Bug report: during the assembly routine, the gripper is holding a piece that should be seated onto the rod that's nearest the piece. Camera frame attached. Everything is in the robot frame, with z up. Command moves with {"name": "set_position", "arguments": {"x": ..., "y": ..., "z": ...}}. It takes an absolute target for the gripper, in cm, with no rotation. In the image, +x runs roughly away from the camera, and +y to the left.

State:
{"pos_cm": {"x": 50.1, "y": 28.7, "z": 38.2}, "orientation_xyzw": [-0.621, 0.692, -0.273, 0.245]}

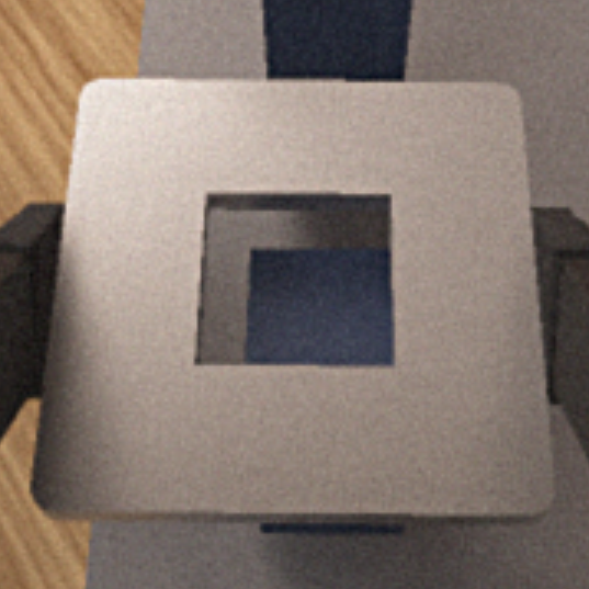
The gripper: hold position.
{"name": "set_position", "arguments": {"x": 50.1, "y": 28.7, "z": 38.2}}
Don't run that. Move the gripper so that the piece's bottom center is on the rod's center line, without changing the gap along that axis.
{"name": "set_position", "arguments": {"x": 49.8, "y": 28.2, "z": 38.2}}
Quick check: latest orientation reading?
[-0.621, 0.692, -0.273, 0.245]
